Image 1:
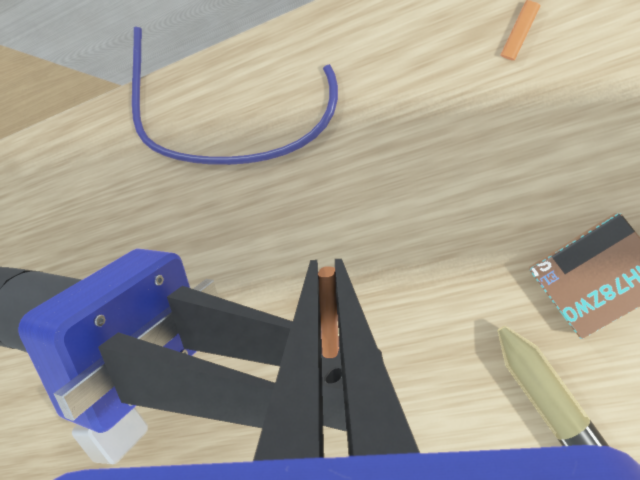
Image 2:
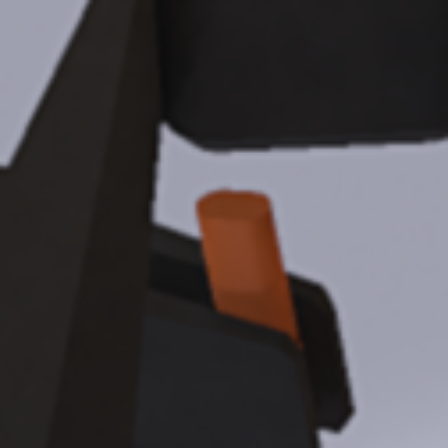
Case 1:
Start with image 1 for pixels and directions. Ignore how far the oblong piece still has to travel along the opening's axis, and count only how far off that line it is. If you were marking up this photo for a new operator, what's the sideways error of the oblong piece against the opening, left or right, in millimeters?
Right, 0.7 mm
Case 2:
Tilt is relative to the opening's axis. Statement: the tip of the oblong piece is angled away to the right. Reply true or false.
false
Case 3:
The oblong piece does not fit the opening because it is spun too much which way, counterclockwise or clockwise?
counterclockwise
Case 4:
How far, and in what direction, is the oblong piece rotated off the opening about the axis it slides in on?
20 degrees counterclockwise
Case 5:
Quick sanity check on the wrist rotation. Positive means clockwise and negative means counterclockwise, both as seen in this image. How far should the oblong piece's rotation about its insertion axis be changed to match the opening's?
20°
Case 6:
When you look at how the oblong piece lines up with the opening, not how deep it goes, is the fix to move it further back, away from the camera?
Yes
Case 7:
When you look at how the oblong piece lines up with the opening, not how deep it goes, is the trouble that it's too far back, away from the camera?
No
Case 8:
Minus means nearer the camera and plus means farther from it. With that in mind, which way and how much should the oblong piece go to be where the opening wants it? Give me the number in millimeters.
+4.7 mm
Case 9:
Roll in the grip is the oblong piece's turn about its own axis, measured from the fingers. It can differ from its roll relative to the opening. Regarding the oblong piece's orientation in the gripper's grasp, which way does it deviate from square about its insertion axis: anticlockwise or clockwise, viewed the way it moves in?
Clockwise
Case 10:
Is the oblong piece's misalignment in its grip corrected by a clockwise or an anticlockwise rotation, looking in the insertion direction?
Anticlockwise
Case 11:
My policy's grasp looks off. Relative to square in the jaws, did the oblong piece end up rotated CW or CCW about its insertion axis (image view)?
CW
